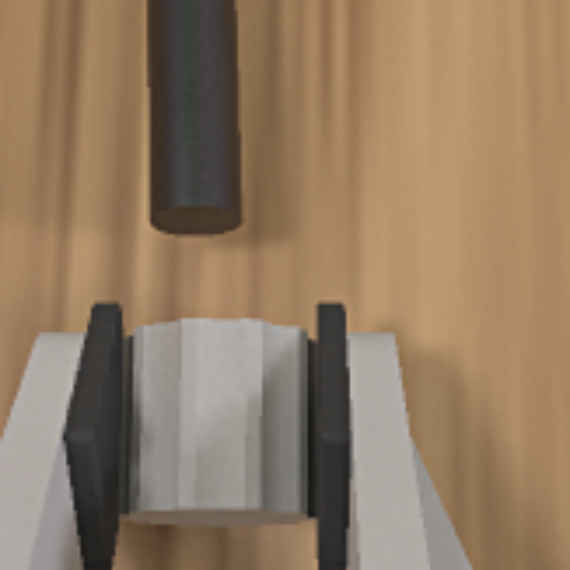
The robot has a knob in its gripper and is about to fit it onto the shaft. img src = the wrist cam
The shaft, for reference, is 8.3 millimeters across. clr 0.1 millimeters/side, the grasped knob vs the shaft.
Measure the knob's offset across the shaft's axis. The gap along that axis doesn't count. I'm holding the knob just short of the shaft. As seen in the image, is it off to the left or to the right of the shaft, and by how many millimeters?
To the right, 1.9 mm
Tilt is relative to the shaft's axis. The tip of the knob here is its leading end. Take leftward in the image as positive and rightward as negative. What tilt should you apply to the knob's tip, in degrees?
2°
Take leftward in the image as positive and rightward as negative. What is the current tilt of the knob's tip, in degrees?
-2°
